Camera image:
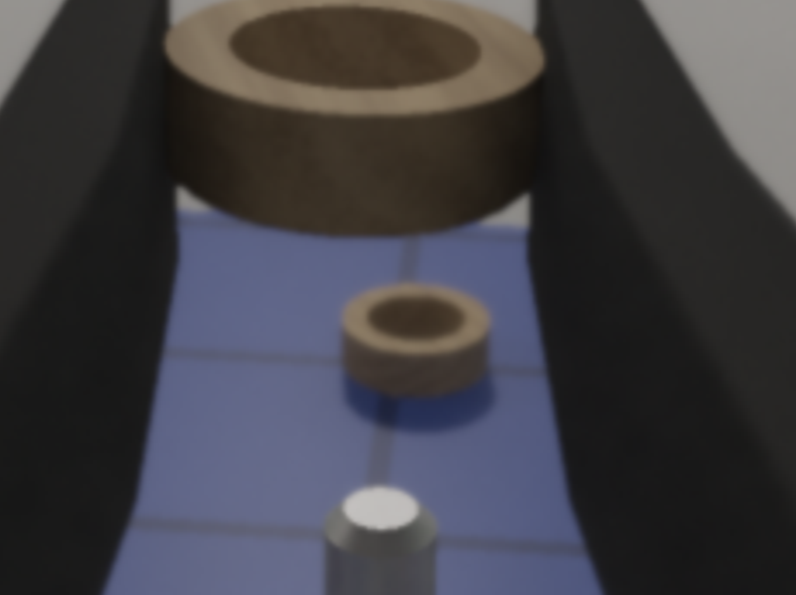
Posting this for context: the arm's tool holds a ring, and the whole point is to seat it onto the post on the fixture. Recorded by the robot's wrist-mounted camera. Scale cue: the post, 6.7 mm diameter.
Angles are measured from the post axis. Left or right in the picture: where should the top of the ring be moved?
Left
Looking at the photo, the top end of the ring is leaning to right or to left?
right
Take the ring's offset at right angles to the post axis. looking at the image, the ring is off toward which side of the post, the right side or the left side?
the left side
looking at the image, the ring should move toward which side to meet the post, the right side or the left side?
the right side
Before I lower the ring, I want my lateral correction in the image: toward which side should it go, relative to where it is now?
The right.
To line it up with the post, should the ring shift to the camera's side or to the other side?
the other side
